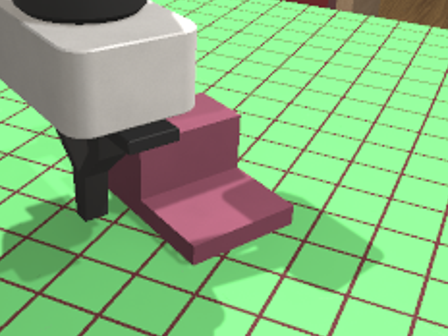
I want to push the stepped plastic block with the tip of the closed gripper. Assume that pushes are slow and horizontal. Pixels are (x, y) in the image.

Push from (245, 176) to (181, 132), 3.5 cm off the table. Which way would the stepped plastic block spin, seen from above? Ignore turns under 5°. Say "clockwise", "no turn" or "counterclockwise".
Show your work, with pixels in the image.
In the image, it goes mostly left.
The center of mass is at (184, 167). Projected to the push's height, it's at (185, 133).
The push's line passes through the center of mass.
Pushing left, through the center of mass, slides it with almost no turn.
Answer: no turn
